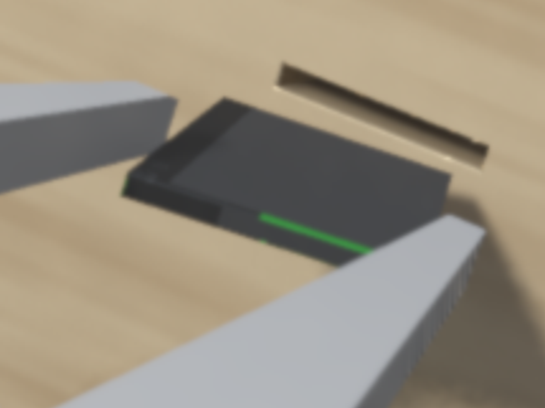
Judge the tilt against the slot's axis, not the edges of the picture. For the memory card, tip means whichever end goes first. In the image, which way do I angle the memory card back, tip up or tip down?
Tip down
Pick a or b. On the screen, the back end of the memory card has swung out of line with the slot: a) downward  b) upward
a
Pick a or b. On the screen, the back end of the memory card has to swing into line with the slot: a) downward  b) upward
b
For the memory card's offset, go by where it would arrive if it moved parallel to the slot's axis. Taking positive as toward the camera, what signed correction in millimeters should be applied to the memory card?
+1.8 mm
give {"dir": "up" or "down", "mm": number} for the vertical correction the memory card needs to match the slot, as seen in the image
{"dir": "up", "mm": 1.6}
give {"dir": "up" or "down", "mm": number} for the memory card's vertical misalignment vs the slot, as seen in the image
{"dir": "down", "mm": 1.6}
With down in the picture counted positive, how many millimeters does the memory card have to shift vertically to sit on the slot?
-1.6 mm
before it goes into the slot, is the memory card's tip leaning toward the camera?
no
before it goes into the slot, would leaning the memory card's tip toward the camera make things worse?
no
